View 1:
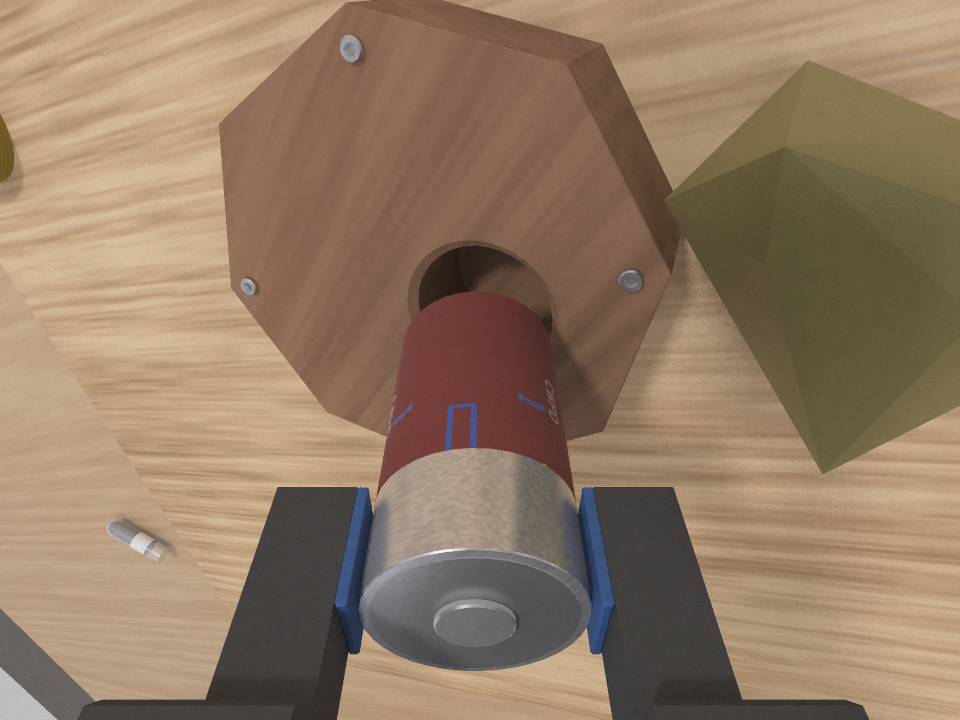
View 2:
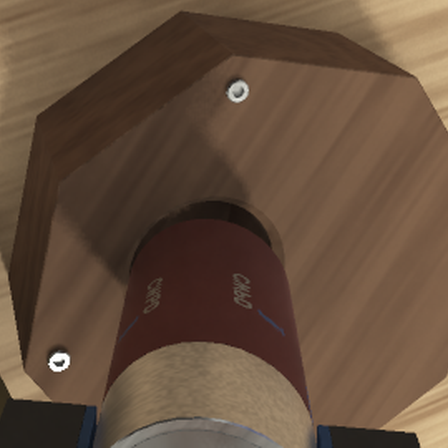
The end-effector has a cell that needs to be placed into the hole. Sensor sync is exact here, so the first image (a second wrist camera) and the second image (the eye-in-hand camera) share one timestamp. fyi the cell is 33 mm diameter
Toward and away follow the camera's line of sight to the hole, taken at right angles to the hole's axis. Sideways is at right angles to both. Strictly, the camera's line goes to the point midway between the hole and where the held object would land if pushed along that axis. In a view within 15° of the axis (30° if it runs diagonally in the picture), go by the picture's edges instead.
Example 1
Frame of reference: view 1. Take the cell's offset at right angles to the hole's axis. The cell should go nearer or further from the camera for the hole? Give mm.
Nearer, 1 mm.
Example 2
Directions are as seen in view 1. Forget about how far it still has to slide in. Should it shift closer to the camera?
Yes
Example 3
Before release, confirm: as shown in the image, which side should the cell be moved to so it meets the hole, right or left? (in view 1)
Left
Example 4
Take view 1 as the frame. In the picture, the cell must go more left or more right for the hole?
More left
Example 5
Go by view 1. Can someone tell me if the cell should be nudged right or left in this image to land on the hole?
It should be nudged left.
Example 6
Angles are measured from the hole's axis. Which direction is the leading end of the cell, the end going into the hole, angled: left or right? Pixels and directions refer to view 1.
left
